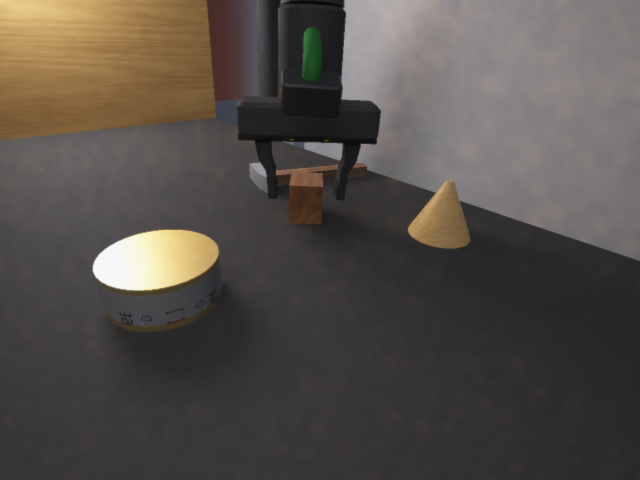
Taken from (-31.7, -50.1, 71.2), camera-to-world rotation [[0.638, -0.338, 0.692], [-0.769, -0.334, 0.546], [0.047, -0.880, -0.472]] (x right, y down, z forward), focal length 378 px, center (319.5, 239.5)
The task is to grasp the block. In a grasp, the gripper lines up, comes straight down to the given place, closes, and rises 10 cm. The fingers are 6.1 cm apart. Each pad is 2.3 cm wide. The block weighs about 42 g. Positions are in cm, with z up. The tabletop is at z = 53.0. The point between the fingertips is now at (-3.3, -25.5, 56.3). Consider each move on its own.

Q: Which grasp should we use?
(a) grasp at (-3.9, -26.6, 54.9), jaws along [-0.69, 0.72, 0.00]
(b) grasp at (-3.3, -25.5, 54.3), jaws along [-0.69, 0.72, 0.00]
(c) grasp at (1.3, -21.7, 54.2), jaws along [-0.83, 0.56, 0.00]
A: (b)

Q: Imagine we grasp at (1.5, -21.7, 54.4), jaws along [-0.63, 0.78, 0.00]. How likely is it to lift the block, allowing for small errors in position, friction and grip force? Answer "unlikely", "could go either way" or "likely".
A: unlikely

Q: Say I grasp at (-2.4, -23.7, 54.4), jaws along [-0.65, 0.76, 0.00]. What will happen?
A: It's held firmly, and lifts cleanly.

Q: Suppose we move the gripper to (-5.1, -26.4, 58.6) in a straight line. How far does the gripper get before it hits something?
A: All the way

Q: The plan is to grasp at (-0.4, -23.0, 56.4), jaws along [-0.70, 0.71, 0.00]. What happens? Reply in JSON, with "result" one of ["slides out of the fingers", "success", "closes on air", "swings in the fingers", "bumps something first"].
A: {"result": "success"}

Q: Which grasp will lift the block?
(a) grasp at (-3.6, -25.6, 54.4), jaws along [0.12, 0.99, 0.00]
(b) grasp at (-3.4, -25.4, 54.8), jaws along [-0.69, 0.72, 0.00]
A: (b)

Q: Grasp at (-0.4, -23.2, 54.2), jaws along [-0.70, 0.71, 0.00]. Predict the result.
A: It's held firmly, and lifts cleanly.

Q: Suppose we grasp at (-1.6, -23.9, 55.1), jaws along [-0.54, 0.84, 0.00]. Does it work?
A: Yes

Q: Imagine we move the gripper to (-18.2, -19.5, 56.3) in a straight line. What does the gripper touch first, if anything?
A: The block

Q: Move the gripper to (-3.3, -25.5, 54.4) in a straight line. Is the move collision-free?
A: Yes.

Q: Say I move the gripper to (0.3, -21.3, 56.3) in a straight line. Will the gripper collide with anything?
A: No
